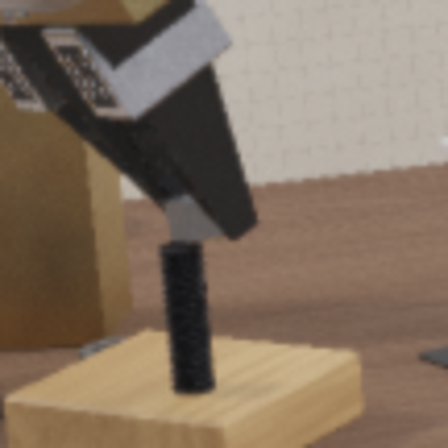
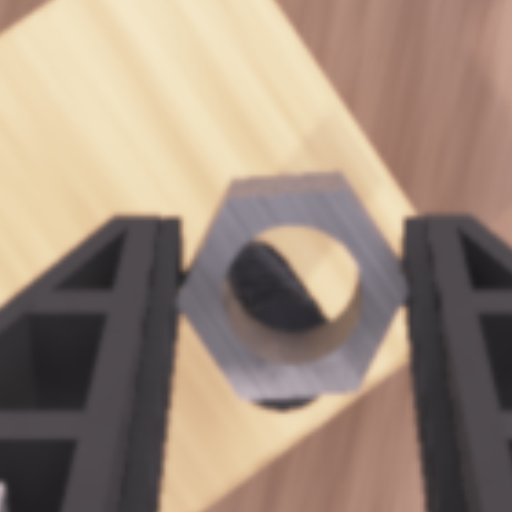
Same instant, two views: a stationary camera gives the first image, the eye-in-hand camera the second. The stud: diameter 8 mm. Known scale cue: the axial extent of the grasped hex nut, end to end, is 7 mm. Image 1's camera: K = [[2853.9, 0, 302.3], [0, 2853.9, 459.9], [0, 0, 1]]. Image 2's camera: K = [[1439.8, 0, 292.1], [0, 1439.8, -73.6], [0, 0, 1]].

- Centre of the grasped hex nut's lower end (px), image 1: (214, 233)
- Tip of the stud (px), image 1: (180, 245)
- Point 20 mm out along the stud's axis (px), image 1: (169, 129)
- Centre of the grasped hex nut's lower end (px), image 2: (292, 267)
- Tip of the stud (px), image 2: (284, 356)
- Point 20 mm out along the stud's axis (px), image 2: (331, 445)
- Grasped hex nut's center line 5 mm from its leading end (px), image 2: (292, 287)
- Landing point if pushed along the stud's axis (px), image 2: (290, 264)
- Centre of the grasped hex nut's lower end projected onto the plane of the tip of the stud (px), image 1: (214, 239)
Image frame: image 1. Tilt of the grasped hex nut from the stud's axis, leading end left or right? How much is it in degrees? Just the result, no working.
Right, 7°
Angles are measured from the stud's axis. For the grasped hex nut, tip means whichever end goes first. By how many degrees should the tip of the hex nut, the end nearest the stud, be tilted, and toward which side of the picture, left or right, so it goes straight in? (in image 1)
7° to the left
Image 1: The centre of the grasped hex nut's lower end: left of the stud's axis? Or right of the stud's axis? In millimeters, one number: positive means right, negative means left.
5.9
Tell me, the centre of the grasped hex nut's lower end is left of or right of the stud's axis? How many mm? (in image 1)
Right, 5.9 mm
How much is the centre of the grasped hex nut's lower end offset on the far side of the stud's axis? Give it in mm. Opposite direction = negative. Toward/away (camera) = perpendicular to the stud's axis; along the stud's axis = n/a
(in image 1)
1.8
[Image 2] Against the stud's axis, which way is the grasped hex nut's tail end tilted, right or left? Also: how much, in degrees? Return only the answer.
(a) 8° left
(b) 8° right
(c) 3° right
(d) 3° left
a
